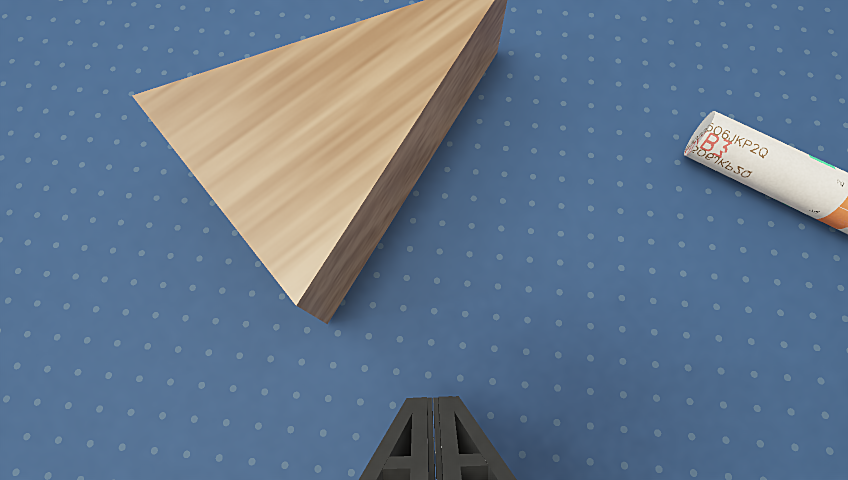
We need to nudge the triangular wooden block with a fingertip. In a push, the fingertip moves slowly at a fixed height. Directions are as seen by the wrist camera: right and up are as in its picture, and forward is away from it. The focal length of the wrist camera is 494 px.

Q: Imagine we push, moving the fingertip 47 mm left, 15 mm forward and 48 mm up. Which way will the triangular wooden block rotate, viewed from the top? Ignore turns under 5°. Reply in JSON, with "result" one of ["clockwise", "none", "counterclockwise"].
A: {"result": "clockwise"}
